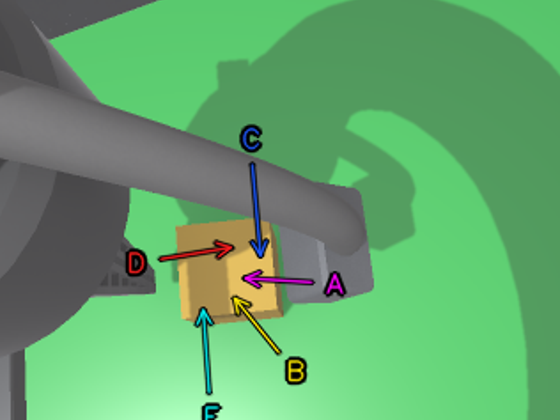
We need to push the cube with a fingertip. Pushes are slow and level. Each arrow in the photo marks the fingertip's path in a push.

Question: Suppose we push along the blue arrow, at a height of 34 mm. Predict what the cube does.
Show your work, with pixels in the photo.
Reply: The push goes from (252, 164) to (260, 255).
In the photo, it goes mostly down.
The center of mass is at (233, 275). Projected to the push's height, it's at (230, 271).
The push's line passes right of the center of mass.
Pushing down, right of the center of mass, turns it clockwise.
Answer: It slides, and turns clockwise by about 25° (seen from above).
